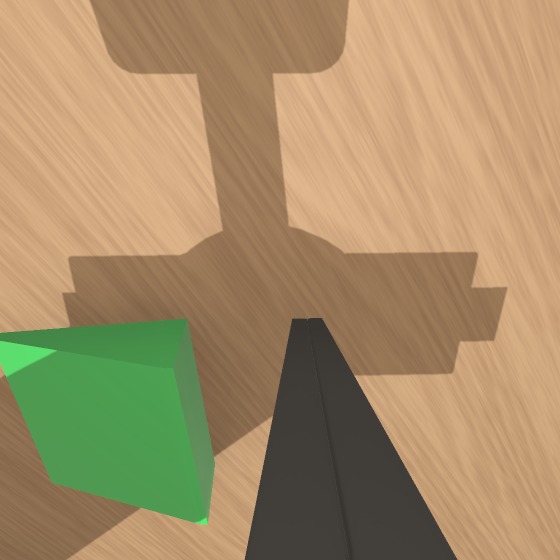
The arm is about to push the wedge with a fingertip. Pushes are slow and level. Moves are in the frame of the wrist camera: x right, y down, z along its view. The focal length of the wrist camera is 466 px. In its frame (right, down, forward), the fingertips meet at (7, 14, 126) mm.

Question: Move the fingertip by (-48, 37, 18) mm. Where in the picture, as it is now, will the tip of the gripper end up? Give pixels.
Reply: (149, 445)

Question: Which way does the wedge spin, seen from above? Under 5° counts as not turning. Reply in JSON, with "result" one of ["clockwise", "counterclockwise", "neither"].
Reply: {"result": "clockwise"}

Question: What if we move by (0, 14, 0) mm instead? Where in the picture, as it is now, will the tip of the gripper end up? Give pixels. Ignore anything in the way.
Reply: (306, 382)
